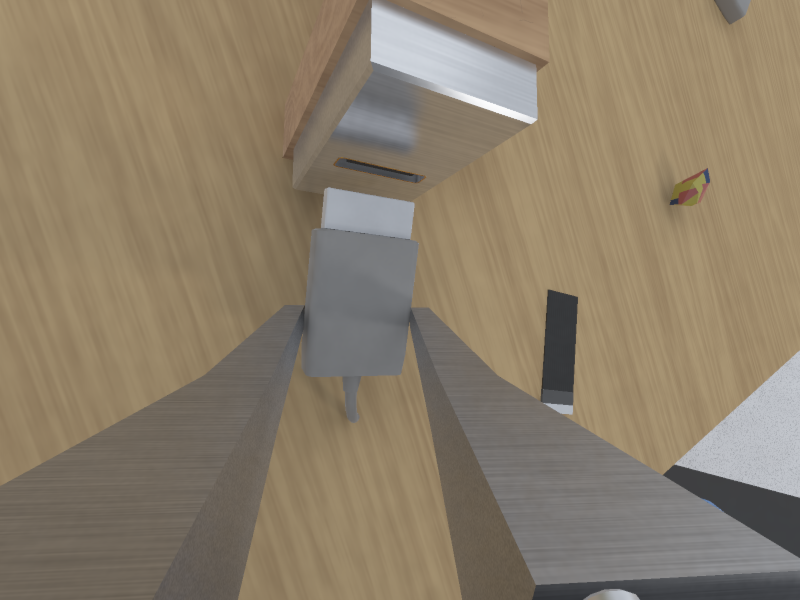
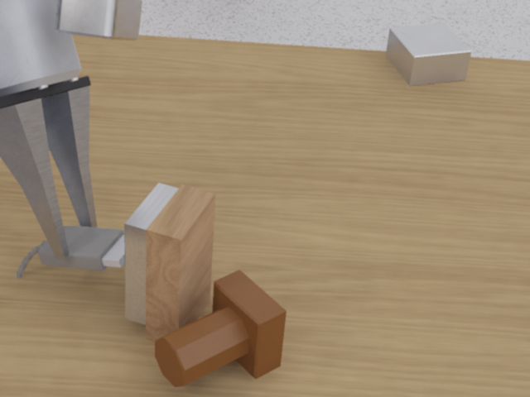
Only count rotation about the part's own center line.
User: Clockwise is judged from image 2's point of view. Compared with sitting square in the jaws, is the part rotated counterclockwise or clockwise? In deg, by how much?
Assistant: counterclockwise, 17.8°
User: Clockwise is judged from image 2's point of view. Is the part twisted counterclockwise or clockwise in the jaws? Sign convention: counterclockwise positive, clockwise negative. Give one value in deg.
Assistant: 17.8
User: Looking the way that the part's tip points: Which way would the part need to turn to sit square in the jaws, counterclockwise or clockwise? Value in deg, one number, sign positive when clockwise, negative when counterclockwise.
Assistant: -17.8
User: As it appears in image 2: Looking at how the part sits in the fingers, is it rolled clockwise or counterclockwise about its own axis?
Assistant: counterclockwise
